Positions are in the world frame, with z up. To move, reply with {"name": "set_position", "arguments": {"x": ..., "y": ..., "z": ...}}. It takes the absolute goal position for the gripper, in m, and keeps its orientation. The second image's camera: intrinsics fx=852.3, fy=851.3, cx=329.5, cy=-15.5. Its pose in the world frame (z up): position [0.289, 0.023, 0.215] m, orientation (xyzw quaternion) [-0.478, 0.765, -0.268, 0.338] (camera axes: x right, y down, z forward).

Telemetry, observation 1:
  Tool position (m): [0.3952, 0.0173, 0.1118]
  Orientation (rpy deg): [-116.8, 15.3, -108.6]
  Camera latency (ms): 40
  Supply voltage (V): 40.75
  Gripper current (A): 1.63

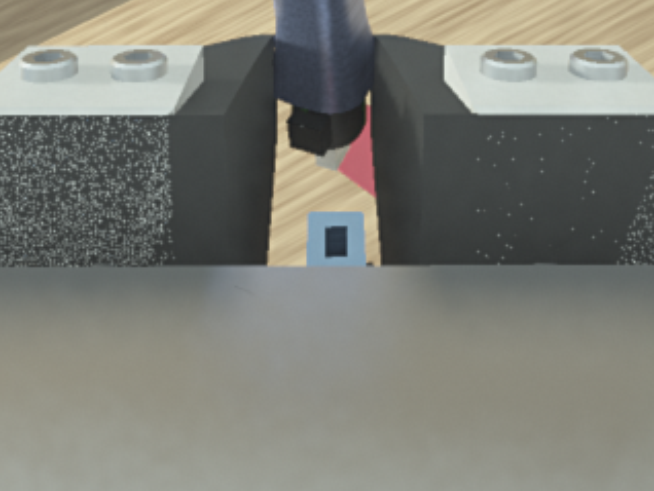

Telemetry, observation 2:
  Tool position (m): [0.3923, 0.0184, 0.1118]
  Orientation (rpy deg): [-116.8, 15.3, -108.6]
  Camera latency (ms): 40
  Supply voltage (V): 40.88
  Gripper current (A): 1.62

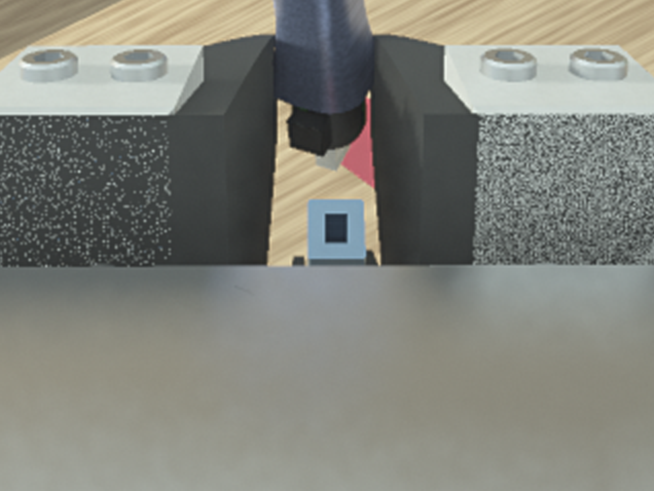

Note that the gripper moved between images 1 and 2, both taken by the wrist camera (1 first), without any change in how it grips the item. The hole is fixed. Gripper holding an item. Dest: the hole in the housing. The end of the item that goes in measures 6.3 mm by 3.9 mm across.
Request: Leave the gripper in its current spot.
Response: {"name": "set_position", "arguments": {"x": 0.3923, "y": 0.0184, "z": 0.1118}}
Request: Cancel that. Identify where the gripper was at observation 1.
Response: [0.3952, 0.0173, 0.1118]
